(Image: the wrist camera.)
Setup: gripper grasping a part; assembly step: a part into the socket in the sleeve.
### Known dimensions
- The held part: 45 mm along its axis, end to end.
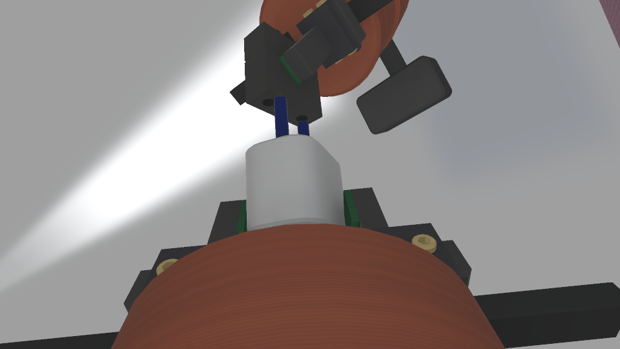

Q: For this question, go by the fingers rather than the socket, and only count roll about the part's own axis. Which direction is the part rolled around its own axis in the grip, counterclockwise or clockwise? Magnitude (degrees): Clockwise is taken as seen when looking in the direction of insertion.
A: counterclockwise, 21°
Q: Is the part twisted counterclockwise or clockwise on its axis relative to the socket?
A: clockwise
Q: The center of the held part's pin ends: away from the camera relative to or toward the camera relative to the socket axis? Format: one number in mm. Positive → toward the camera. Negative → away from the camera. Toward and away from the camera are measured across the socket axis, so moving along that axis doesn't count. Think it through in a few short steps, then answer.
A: Leading end at (292, 111), socket at (286, 110)
Gap along the axis ≈ 10.2 mm
Pushed straight in, it lands at (290, 87)
Its miss has a component of 22.7 px toward the camera
Scale that way ≈ 1.44 px/mm
Offset = 22.7 / 1.44 = 15.8 mm
Answer: 15.8
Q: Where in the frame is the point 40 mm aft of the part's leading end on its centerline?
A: (300, 219)
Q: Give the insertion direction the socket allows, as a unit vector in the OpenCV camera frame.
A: [-0.09, -0.93, 0.36]
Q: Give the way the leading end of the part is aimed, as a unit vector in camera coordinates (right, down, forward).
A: [-0.08, -0.93, 0.36]
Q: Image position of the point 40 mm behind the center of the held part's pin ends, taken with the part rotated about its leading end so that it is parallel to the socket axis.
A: (301, 219)
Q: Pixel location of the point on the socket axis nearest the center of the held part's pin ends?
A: (287, 132)
